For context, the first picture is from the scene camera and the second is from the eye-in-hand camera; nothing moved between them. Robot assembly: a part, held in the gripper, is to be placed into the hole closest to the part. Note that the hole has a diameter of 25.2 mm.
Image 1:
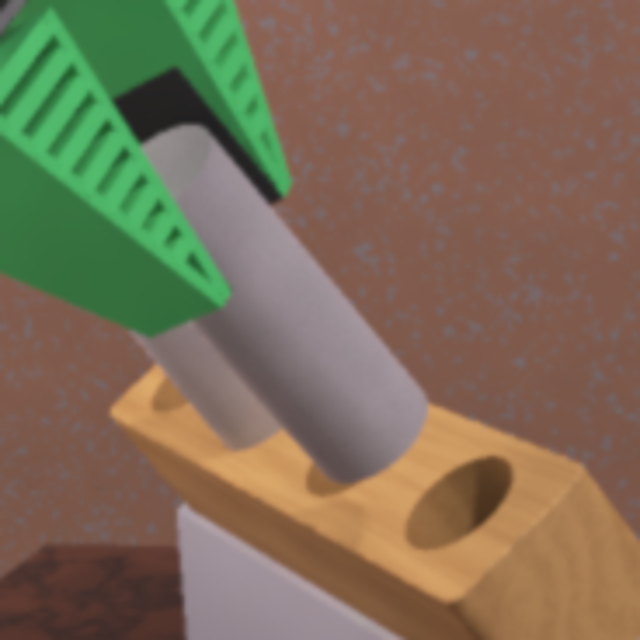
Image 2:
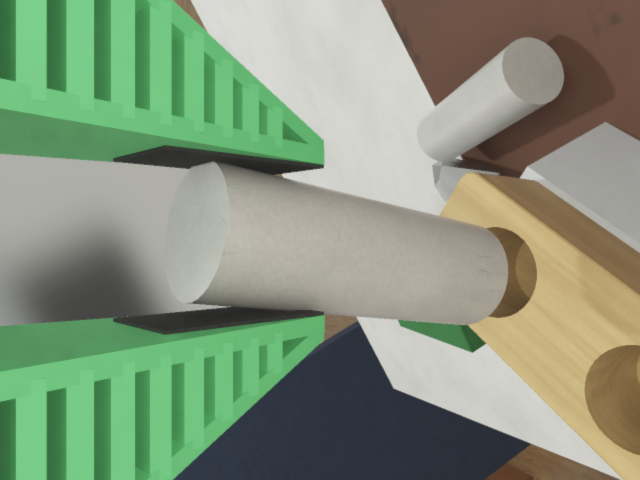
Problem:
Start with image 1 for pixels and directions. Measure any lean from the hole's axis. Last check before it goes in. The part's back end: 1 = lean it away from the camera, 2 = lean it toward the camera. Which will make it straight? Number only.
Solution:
1
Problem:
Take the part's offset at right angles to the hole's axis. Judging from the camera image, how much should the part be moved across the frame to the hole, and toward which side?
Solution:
4.6 mm toward the right
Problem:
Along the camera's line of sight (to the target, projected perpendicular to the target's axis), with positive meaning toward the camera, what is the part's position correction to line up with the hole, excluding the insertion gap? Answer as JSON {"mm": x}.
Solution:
{"mm": 3.0}
